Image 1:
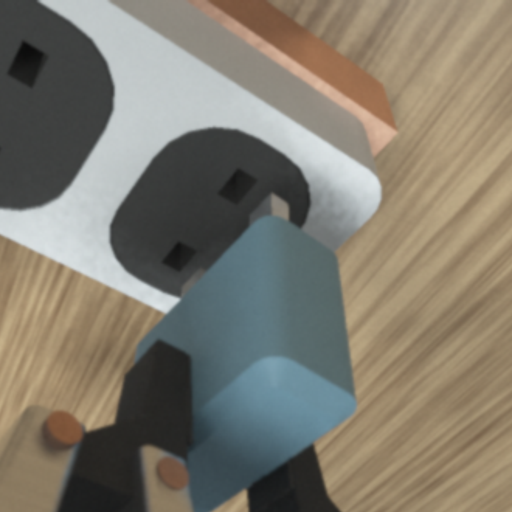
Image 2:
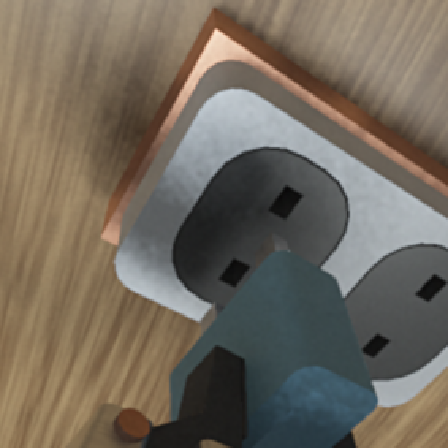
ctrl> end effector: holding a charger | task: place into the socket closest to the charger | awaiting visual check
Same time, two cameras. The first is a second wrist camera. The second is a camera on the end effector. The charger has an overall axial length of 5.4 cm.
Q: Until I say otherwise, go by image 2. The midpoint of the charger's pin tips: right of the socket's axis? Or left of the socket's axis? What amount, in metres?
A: 0.0054 m left
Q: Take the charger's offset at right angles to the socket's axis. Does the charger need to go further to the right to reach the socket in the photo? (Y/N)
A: Y
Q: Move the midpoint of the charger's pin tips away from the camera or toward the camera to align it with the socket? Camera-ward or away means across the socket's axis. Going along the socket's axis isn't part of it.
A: toward
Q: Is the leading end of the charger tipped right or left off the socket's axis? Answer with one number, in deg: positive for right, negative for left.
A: -2
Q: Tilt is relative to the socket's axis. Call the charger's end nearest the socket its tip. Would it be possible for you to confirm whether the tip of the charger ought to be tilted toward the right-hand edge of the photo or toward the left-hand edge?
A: It ought to be tilted toward the right-hand edge.
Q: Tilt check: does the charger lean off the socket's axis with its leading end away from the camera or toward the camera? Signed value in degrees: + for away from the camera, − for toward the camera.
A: -3
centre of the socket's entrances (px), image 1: [206, 223]
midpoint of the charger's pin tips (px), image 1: [232, 246]
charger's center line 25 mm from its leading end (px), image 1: [229, 332]
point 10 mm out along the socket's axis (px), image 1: [206, 254]
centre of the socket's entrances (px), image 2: [259, 239]
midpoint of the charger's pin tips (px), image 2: [240, 280]
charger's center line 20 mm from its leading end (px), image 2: [250, 337]
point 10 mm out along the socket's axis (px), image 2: [262, 261]
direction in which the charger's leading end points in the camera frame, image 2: [-0.08, -0.69, 0.72]
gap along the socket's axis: 0.0120 m
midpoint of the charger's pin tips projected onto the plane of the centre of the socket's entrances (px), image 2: [238, 253]
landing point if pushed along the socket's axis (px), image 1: [231, 209]
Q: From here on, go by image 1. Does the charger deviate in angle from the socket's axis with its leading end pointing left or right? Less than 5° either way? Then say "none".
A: none
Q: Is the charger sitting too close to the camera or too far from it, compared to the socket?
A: Too close
